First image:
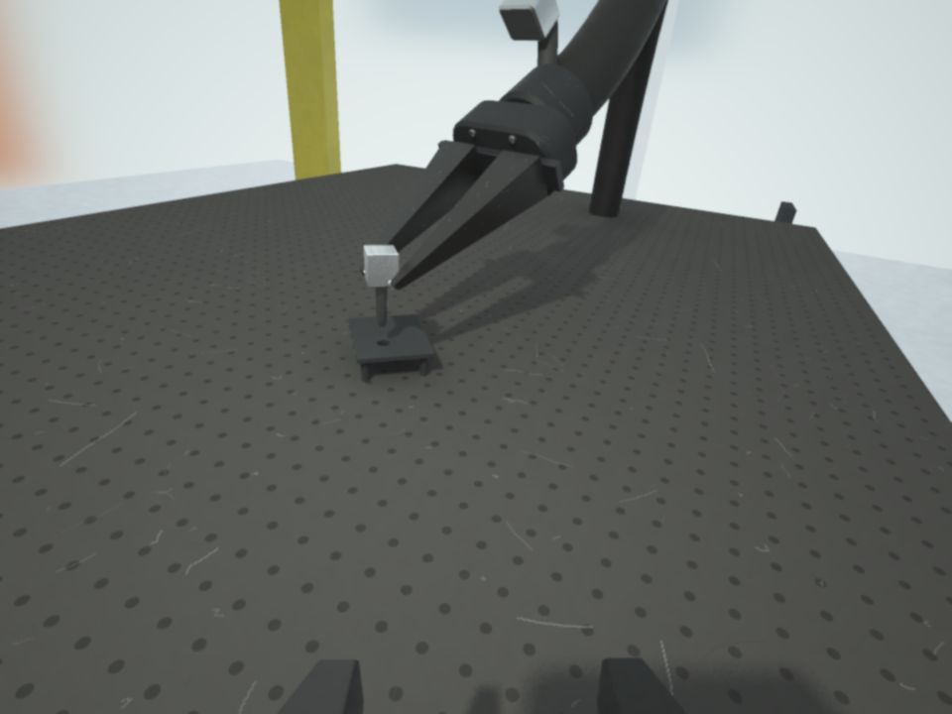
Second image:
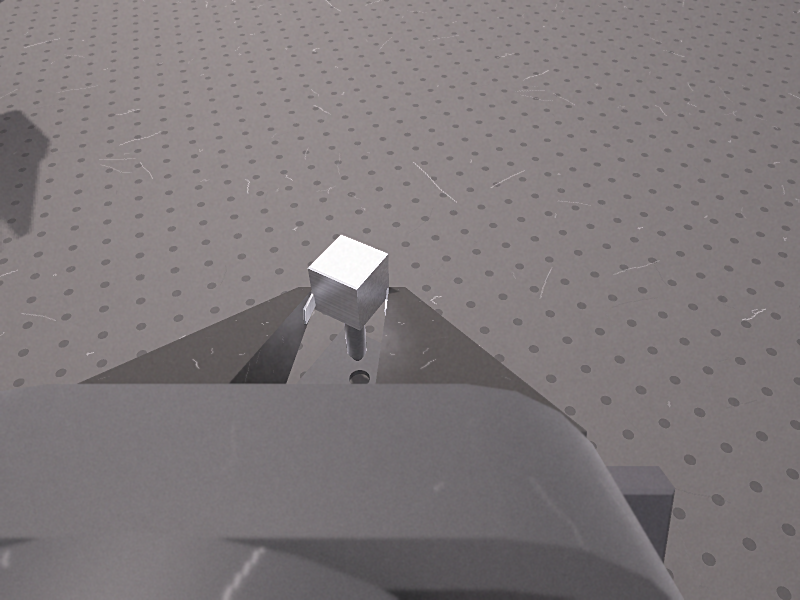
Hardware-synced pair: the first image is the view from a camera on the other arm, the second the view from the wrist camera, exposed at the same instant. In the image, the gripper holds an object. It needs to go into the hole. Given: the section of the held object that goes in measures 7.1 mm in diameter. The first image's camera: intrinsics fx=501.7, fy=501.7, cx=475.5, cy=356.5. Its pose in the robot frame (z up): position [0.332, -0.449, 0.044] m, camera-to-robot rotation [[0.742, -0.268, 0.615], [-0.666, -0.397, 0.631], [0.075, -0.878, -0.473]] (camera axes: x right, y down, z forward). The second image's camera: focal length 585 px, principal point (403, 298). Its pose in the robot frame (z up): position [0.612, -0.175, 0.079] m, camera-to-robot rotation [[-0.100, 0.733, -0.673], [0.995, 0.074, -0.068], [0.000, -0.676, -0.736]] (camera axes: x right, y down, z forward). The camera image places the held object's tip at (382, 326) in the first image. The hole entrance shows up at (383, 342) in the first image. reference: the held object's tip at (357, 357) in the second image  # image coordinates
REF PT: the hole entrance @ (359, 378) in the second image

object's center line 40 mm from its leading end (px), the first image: (381, 264)
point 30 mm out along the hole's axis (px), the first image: (382, 299)
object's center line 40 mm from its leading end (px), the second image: (350, 280)
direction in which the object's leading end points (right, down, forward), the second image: [0.00, 0.68, 0.74]
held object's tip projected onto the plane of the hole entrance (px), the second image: (359, 376)
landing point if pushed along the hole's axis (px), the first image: (382, 343)
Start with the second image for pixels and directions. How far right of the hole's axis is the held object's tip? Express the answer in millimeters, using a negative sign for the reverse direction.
0.1
